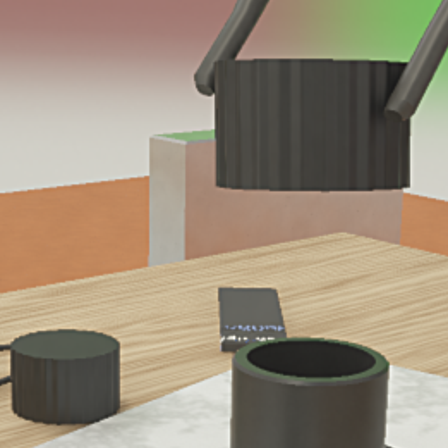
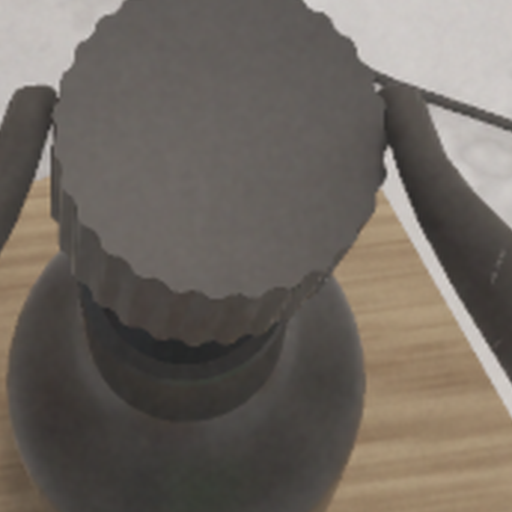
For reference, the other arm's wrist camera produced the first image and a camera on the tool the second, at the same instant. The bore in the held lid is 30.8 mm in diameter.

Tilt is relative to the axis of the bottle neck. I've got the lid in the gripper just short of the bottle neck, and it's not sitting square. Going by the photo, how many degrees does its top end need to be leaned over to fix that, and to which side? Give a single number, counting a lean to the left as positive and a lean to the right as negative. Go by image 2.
6°
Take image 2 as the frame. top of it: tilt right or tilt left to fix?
left
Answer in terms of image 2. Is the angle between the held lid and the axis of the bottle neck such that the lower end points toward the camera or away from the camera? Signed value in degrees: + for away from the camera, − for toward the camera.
5
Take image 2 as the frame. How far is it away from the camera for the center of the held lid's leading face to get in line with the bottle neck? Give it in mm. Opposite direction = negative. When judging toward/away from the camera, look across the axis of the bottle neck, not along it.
1.2
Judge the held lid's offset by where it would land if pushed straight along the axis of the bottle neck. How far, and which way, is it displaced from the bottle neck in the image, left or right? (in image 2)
1.7 mm right
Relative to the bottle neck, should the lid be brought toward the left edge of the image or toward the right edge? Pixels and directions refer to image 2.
It should be brought toward the left edge.
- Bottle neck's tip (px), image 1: (311, 358)
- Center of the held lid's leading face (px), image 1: (313, 186)
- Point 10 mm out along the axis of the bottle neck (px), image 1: (313, 305)
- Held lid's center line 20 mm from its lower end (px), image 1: (313, 72)
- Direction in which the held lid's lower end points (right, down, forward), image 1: [-0.01, 0.98, 0.17]
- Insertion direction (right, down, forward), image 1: [-0.05, 0.95, 0.30]
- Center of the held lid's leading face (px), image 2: (200, 191)
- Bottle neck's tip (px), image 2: (186, 274)
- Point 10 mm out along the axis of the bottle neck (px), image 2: (186, 247)
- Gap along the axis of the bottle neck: 31.5 mm
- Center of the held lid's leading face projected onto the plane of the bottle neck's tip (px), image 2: (199, 282)
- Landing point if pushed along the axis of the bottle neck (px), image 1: (306, 355)
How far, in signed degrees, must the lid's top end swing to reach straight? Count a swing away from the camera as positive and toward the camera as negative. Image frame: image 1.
-7°
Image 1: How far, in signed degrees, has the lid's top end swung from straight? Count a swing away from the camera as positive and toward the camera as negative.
+7°
